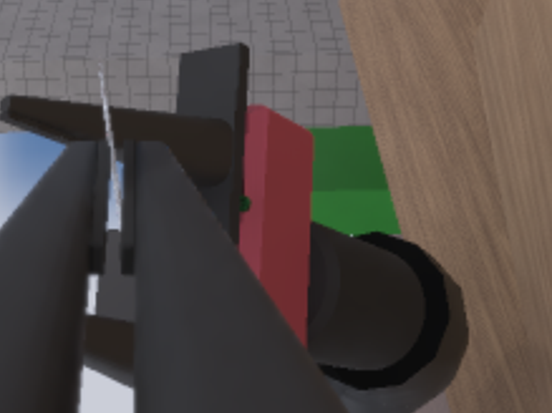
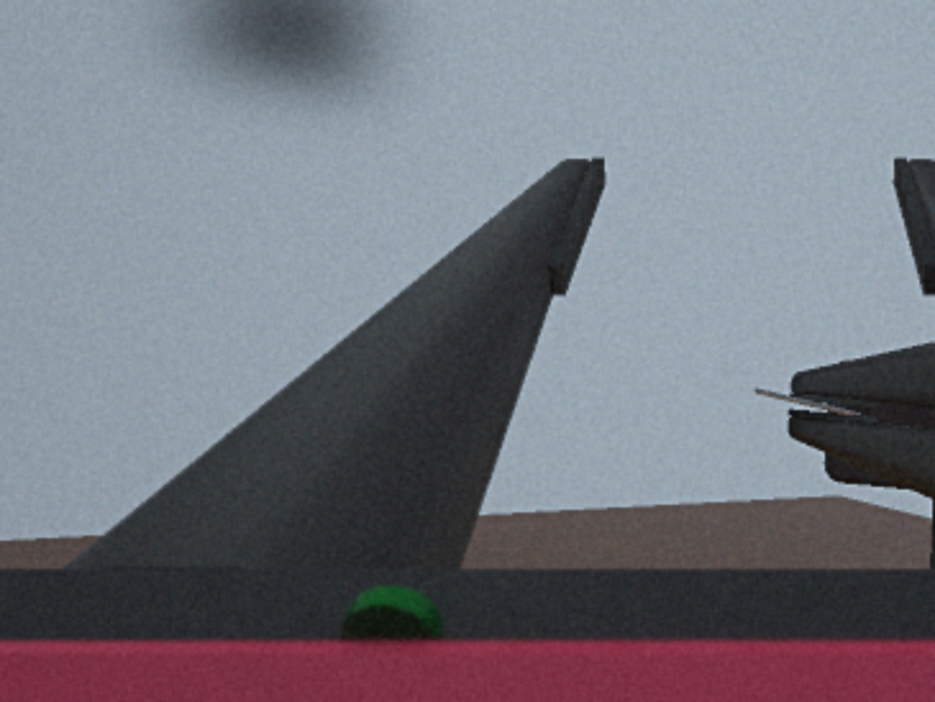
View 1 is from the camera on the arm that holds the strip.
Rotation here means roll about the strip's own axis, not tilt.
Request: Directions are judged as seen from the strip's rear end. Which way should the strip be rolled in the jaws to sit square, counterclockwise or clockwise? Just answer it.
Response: Clockwise
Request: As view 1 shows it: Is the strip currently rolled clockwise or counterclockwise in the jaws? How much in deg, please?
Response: Counterclockwise, 8.6°
